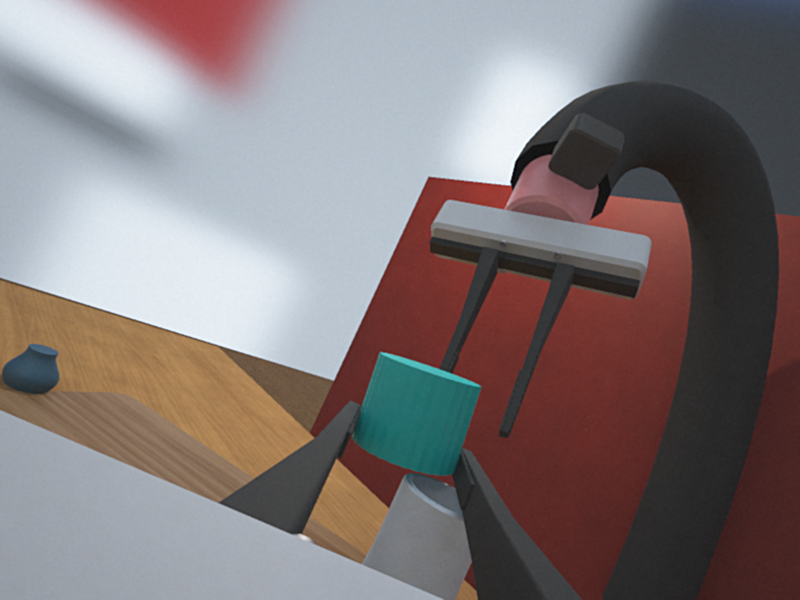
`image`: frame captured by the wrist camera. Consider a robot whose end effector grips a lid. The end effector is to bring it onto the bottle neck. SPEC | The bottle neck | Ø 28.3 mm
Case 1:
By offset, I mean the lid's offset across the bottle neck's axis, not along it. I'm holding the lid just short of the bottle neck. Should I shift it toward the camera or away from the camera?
I should shift it toward the camera.
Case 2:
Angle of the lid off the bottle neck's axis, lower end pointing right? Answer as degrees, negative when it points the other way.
+6
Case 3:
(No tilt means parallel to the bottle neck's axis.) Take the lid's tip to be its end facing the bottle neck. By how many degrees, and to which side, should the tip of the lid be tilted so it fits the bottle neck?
6° to the left
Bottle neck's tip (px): (446, 496)
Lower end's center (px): (402, 453)
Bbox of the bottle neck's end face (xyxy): [406, 473, 488, 522]
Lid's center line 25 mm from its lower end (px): (426, 379)
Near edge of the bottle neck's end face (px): (443, 509)
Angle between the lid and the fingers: 93°
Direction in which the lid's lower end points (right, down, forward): [-0.31, 0.95, -0.05]
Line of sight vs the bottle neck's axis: 75°
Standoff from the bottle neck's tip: 3.6 mm
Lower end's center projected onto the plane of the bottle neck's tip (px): (398, 463)
